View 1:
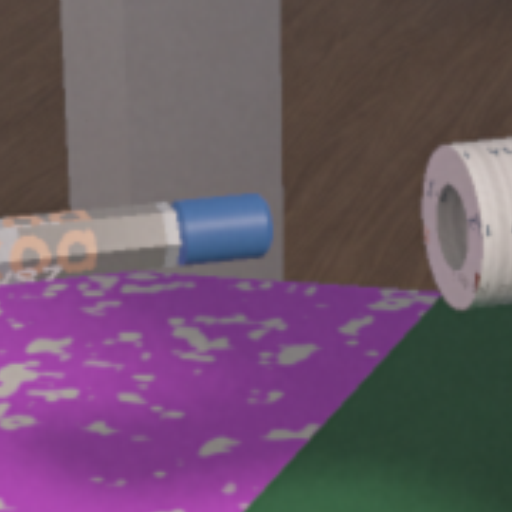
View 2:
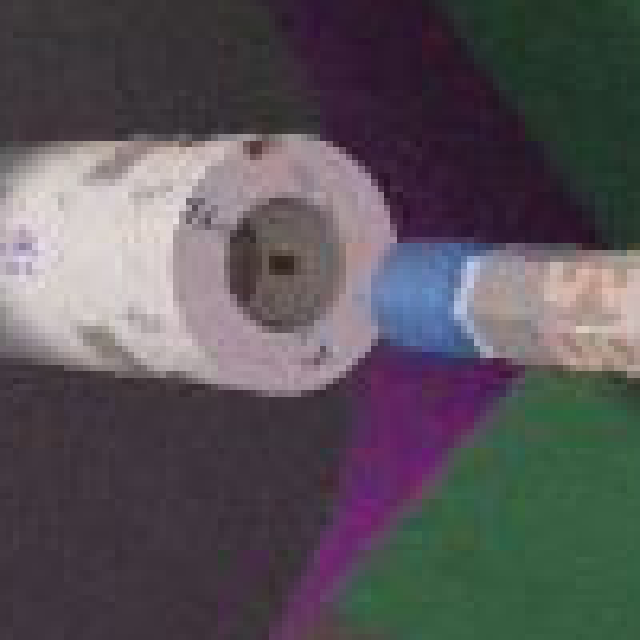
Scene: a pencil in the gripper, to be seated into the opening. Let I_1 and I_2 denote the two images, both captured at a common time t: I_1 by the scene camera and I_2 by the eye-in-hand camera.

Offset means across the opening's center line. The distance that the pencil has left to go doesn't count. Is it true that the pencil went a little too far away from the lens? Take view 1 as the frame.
No
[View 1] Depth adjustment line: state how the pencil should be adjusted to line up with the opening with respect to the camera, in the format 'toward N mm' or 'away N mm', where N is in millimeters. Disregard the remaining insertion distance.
away 2.6 mm
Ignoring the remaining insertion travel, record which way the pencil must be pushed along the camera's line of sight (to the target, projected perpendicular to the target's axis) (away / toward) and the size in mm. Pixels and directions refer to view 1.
Away, 2.6 mm
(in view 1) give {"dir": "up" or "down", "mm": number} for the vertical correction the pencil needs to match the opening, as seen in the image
{"dir": "down", "mm": 3.5}
